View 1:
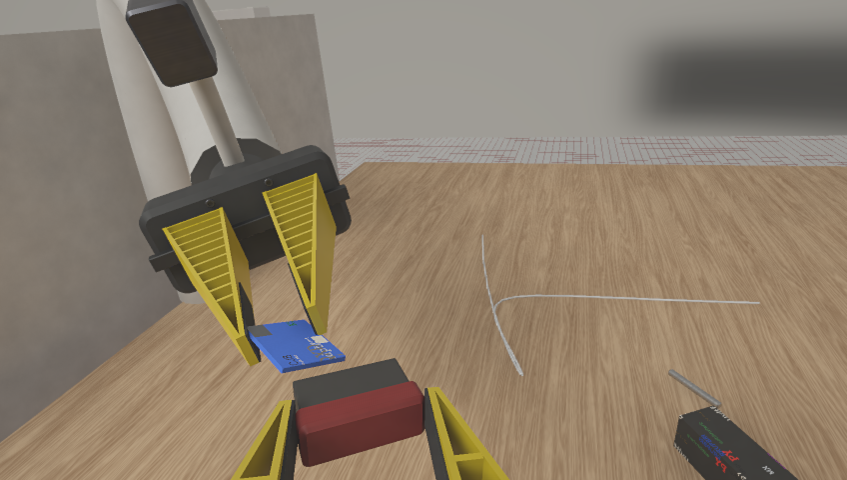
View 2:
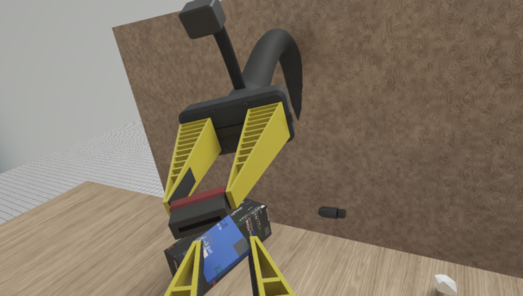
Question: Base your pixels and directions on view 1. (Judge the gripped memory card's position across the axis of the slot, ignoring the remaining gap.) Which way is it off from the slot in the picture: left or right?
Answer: Left
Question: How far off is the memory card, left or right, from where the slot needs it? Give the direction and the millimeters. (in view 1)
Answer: 7.3 mm left
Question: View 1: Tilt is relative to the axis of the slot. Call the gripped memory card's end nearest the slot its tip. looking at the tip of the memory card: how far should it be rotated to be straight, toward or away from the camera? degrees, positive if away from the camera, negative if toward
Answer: -4°
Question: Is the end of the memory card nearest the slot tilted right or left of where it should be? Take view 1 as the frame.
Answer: right
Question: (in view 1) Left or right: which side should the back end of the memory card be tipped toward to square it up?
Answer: Right
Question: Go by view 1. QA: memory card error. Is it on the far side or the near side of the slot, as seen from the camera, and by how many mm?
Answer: Near side, 3.7 mm
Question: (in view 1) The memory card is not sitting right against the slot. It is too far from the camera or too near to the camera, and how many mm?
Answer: Too near to the camera, by 3.7 mm.
